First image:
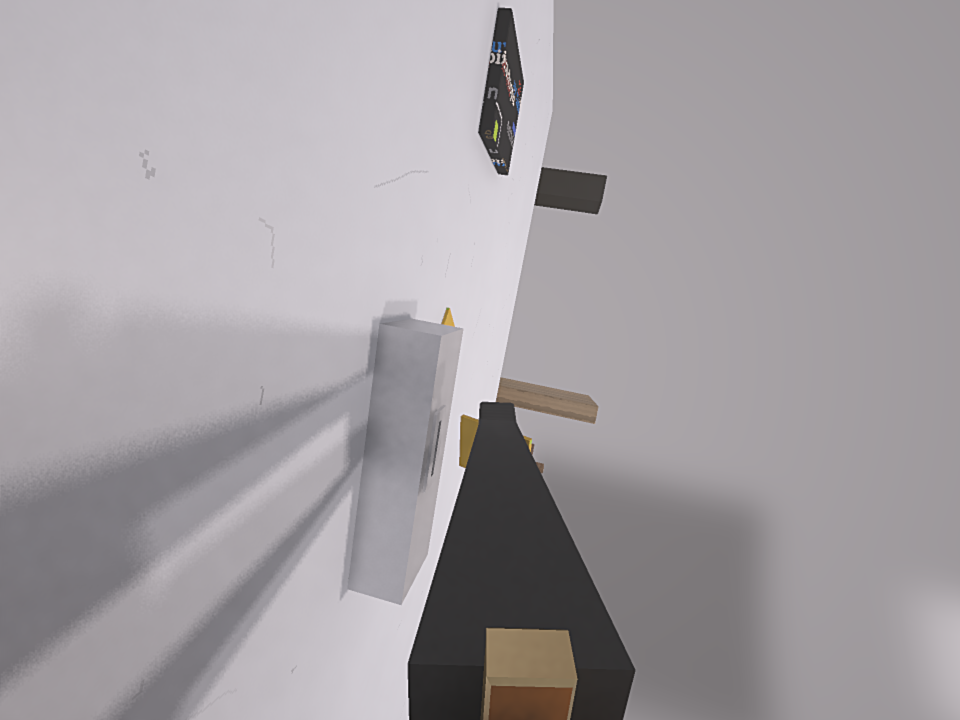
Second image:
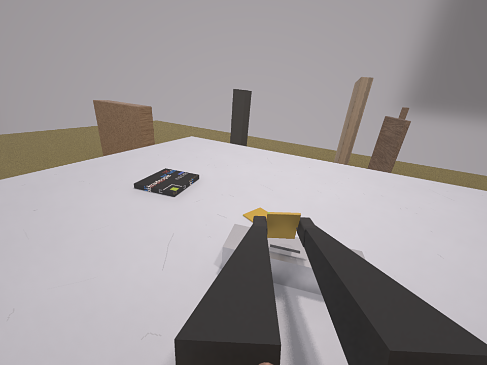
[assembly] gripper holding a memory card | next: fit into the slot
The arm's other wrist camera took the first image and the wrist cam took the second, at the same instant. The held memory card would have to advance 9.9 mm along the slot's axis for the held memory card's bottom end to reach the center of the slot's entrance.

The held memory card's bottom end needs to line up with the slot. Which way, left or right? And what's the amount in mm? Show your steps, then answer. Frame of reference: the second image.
Leading end at (279, 237), slot at (285, 248)
Gap along the axis ≈ 9.9 mm
Pushed straight in, it lands at (277, 246)
Its miss has a component of 7.3 px left
Scale that way ≈ 1.22 px/mm
Offset = 7.3 / 1.22 = 6.0 mm
=> 6.0 mm right
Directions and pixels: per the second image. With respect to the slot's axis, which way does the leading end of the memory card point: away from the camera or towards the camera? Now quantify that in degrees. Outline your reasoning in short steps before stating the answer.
If it were straight, the memory card would be seen about 53° from end-on
It's seen about 32° from end-on
Its back end leans 53 - 32 = 21° towards the camera, so its leading end points away from the camera
=> 21 deg away
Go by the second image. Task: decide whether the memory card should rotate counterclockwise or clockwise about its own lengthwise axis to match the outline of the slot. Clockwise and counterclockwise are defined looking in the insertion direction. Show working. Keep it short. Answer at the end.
Across its leading end, its midline runs from (265, 236) to (294, 237)
Matched to the slot, that would run from (265, 234) to (294, 240)
So it's rolled about 11° counterclockwise
=> Clockwise
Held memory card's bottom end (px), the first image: (460, 440)
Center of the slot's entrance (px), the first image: (436, 448)
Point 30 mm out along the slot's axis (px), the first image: (504, 464)
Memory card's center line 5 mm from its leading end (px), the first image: (470, 444)
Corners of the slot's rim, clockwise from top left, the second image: (270, 244), (300, 250), (300, 253), (269, 246)
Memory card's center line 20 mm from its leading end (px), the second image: (282, 223)
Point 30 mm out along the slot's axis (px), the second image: (291, 218)
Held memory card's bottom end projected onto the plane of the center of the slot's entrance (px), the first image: (438, 435)
